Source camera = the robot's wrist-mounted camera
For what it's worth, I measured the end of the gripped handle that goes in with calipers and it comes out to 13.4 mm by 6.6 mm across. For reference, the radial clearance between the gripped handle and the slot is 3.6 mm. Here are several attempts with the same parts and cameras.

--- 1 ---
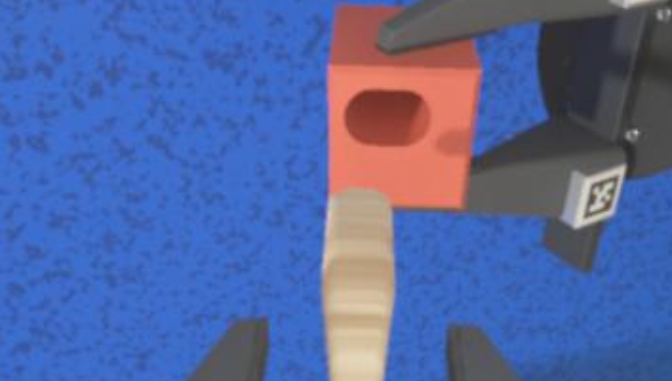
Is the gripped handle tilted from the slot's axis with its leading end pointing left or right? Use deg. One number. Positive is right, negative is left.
0

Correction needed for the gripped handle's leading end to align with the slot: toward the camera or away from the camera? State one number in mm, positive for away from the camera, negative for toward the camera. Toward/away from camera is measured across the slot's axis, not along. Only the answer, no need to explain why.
-7

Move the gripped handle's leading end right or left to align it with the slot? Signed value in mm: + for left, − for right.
-6

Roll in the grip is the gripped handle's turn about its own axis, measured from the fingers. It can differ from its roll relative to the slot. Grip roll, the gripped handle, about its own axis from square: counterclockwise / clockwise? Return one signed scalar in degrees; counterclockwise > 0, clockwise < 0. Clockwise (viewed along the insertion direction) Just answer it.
0

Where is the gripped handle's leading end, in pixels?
x=360, y=196

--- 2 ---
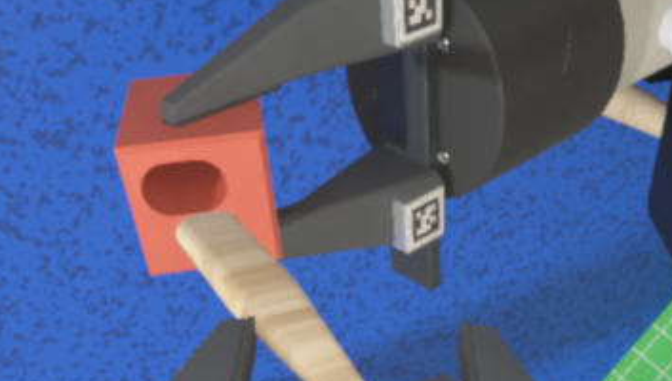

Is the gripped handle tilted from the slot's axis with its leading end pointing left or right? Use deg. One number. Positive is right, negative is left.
-18

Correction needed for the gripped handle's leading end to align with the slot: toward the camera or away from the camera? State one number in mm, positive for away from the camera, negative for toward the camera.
5

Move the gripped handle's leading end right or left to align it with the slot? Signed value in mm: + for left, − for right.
4

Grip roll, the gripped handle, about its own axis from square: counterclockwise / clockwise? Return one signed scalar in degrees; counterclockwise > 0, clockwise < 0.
2

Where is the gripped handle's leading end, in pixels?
x=201, y=222

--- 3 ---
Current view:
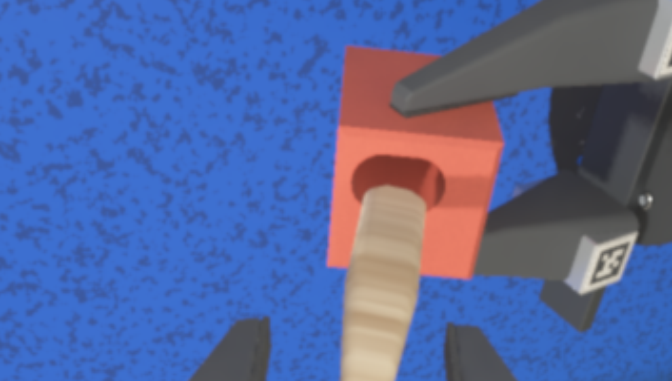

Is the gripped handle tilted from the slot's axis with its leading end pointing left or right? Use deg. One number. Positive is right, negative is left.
5

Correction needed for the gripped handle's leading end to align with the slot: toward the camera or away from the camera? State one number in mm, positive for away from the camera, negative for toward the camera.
-2

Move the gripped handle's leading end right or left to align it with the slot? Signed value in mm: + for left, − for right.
-1

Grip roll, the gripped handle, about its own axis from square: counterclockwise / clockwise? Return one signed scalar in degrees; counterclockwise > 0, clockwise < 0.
-8

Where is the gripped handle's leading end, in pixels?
x=396, y=196

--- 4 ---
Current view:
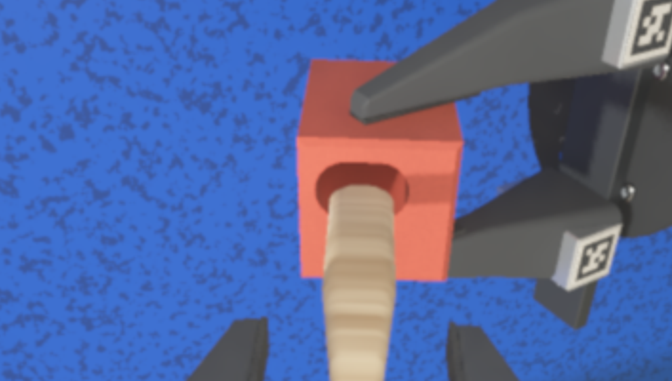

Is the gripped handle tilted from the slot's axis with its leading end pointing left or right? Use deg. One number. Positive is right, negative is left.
0

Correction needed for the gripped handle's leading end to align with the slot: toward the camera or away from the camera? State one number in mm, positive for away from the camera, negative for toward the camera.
0

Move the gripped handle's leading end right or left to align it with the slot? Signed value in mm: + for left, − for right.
0

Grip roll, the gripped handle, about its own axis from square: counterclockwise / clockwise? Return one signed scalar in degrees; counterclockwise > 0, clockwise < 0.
0

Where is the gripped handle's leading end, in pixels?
x=361, y=194

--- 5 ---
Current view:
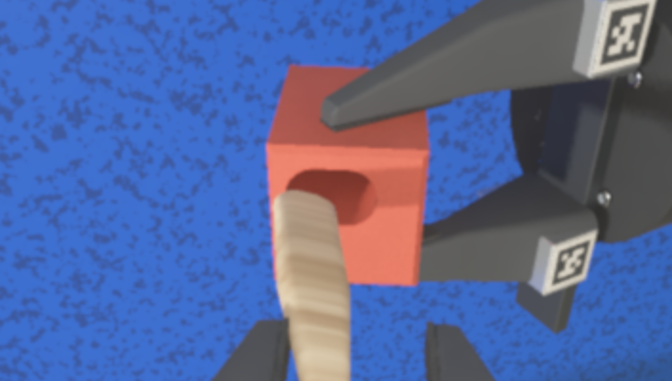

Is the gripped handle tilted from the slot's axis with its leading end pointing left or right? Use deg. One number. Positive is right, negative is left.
-8

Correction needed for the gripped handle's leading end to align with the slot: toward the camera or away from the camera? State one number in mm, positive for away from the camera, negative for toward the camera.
0

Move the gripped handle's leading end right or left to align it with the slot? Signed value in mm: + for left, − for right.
-6

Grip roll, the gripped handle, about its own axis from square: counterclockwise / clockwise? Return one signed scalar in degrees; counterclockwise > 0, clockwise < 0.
-16

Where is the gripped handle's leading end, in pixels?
x=303, y=200
